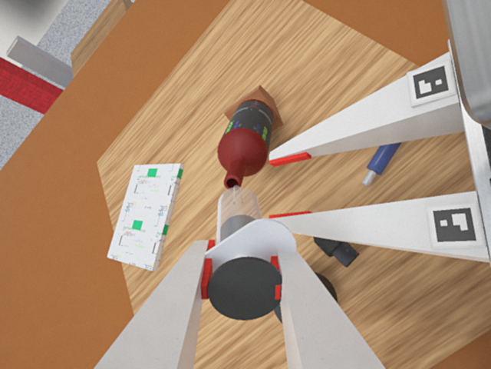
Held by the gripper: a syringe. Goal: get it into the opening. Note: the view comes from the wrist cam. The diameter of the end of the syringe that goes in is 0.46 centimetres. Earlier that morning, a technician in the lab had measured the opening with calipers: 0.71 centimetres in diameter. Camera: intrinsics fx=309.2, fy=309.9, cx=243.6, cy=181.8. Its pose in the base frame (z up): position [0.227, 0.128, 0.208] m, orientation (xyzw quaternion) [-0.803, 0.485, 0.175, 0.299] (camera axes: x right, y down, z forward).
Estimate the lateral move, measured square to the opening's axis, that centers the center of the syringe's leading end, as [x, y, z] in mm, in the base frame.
[-0.1, 2.2, 2.4]

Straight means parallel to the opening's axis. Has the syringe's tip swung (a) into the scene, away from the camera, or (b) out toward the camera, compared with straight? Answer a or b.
a

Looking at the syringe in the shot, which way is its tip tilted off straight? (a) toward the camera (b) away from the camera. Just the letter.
b

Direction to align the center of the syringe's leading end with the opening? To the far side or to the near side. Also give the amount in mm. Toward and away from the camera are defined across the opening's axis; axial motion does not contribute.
near side, 0.6 mm

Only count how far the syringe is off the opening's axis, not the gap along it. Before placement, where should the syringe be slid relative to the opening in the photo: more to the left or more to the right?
It should be slid more to the left.

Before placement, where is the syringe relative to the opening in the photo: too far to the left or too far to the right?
It's too far to the right.

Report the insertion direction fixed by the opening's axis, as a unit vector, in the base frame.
[0.53, 0.64, -0.56]

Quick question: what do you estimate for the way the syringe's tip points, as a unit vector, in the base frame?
[0.32, 0.77, -0.55]

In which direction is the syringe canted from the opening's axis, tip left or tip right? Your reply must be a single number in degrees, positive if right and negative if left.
-8.3
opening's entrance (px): [232, 183]
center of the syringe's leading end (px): [236, 188]
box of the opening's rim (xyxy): [226, 178, 238, 188]
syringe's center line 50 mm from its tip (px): [241, 235]
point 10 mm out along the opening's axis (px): [229, 193]
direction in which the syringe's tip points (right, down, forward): [-0.06, -0.38, 0.92]
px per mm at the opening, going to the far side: 1.5
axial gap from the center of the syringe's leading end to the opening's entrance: 2.1 mm
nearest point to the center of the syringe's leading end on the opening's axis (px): [231, 185]
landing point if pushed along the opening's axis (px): [237, 186]
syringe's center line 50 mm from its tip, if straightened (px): [218, 249]
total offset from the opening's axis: 3.3 mm
